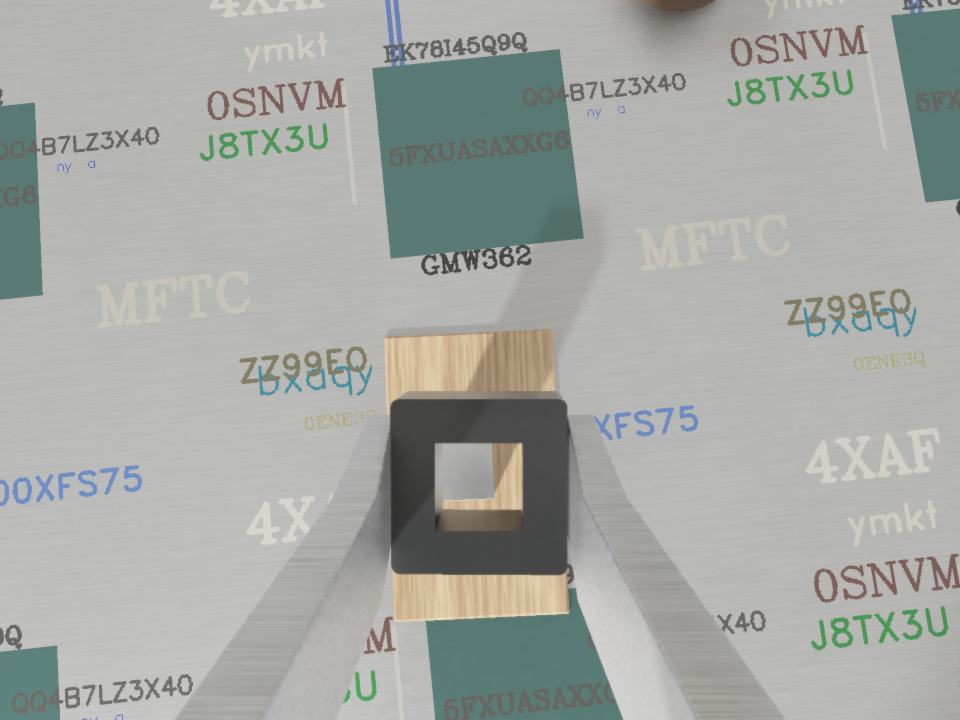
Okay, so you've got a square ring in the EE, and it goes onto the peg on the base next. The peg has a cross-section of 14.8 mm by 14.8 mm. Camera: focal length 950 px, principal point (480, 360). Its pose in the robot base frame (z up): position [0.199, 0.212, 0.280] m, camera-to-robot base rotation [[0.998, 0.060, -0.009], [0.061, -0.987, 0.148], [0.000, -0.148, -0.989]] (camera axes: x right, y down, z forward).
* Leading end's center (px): (482, 470)
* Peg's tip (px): (462, 468)
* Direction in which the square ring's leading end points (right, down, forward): [0.03, -0.04, 1.00]
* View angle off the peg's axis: 2°

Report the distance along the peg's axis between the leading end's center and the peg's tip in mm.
Can't tell exactly when looking along the axis: about 27 to 51 mm. A look from the side would settle it.
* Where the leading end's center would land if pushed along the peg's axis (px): (481, 476)

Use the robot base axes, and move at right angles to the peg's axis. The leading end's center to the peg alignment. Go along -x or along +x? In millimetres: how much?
5 mm -x

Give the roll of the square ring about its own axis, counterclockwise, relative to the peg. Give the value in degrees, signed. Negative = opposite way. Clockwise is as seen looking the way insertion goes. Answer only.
-3

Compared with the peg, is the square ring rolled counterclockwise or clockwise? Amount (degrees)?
3° clockwise

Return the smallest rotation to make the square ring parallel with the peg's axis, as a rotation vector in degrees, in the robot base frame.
[-11, 1, 0]

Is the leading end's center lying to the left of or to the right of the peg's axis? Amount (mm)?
5 mm right

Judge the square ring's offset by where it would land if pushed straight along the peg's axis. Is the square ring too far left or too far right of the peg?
right

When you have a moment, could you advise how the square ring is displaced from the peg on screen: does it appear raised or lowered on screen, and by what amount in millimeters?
Lowered, 2 mm

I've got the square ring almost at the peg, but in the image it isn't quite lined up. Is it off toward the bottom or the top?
bottom

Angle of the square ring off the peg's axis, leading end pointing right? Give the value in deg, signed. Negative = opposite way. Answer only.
2

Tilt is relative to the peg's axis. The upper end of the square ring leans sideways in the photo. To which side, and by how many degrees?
Left, 2°

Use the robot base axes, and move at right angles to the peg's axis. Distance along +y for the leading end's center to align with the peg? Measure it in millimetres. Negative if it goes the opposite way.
1

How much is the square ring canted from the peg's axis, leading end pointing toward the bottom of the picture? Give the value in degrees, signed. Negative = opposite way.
-11

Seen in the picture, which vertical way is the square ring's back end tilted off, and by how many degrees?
Down, 11°

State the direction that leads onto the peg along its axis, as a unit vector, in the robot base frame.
[0.00, 0.00, -1.00]
